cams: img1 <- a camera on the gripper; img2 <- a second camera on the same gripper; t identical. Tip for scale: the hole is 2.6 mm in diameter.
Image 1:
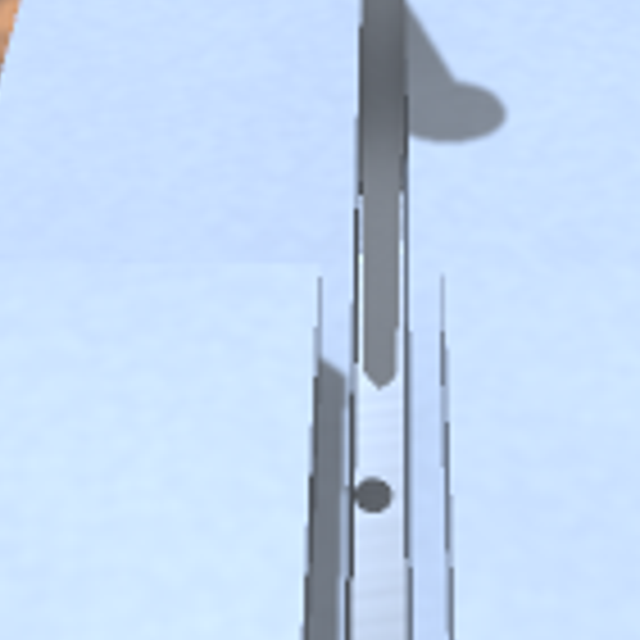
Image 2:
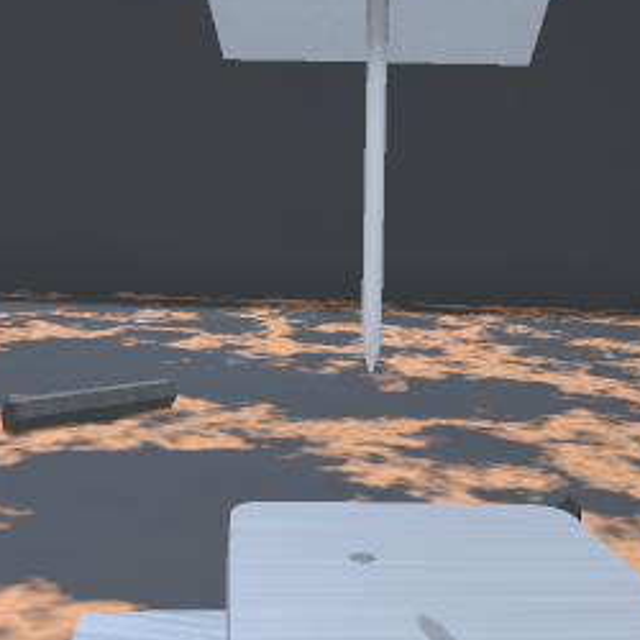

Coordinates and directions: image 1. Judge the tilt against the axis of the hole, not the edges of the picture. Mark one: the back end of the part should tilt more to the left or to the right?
right
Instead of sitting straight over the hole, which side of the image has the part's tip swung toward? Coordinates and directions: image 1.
Right
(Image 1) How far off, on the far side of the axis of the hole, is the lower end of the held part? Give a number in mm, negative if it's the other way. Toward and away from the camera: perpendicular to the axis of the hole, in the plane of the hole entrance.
-0.7
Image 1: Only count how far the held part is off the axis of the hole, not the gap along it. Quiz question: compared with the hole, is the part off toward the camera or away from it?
Toward it
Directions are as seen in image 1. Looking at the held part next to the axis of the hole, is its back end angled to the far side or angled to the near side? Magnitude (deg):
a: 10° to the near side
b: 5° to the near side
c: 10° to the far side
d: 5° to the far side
b
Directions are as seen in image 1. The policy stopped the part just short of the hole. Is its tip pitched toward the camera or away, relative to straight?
Its tip is pitched away from the camera.
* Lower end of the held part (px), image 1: (380, 387)
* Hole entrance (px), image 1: (373, 495)
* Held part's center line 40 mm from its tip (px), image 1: (383, 37)
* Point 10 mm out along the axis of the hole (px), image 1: (380, 432)
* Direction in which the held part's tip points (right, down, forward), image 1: [0.00, 0.49, 0.87]
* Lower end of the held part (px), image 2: (370, 372)
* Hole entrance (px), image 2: (362, 557)
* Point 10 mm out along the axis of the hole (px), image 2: (369, 452)
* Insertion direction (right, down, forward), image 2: [-0.06, 0.99, -0.11]
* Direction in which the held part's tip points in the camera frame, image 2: [-0.02, 1.00, -0.03]
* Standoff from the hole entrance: 17.8 mm
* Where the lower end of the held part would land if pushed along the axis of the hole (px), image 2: (359, 560)
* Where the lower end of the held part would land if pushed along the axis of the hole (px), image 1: (367, 504)
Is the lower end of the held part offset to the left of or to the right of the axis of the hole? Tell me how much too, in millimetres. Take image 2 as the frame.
Left, 0.3 mm
